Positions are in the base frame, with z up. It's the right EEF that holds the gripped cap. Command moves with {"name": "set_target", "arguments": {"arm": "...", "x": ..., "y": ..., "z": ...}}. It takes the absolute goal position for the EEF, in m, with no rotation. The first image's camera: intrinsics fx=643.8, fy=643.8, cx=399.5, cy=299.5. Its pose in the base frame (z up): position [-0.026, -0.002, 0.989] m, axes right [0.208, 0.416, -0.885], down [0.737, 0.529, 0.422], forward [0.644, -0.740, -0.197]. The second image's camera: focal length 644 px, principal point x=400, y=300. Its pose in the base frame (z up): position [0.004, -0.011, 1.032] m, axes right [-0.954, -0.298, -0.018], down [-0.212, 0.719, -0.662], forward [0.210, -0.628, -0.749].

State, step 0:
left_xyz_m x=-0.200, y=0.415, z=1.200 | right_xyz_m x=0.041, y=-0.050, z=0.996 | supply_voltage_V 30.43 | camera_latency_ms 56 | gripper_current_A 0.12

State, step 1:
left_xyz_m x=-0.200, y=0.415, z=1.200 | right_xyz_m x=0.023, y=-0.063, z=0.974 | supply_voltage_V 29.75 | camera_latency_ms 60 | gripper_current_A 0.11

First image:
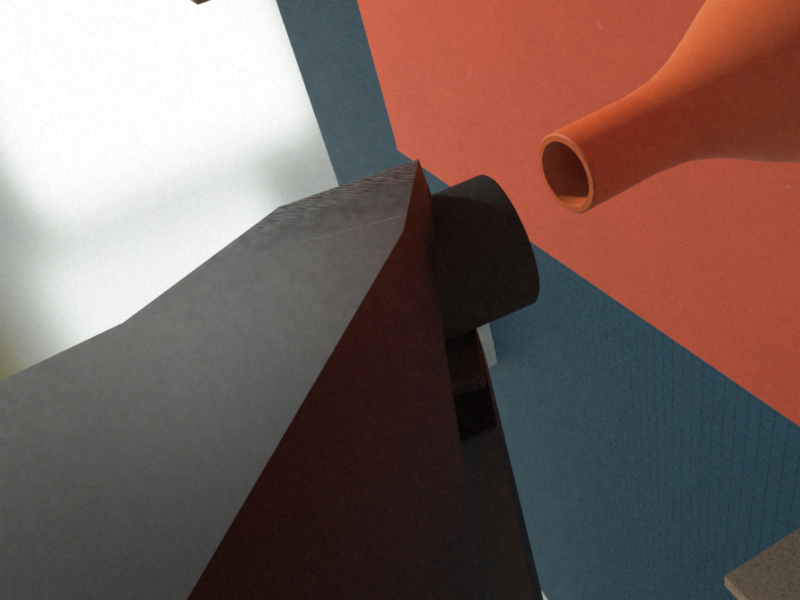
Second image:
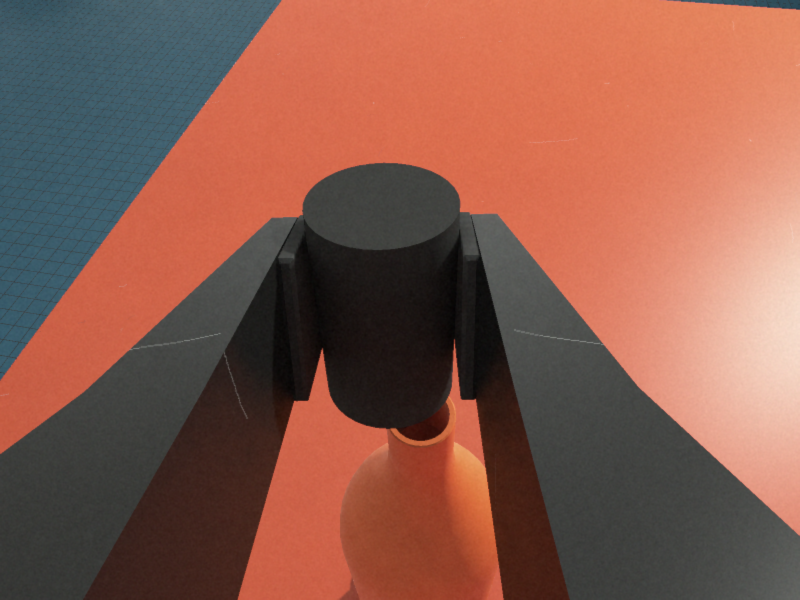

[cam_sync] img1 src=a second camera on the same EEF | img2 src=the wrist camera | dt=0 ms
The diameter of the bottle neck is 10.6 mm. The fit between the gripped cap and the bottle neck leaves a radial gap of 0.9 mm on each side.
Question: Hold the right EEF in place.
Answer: {"name": "set_target", "arguments": {"arm": "right", "x": 0.023, "y": -0.063, "z": 0.974}}
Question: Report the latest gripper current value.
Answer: 0.11 A
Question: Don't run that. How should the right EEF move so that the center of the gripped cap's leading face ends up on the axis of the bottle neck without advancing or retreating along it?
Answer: {"name": "set_target", "arguments": {"arm": "right", "x": 0.019, "y": -0.064, "z": 0.974}}
